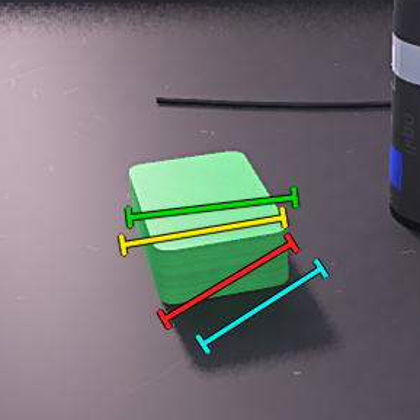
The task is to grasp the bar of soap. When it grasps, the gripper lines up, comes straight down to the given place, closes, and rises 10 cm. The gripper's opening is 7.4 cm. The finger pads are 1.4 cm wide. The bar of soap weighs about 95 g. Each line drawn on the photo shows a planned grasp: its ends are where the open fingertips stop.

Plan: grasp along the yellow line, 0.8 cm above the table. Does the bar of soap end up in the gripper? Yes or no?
Yes
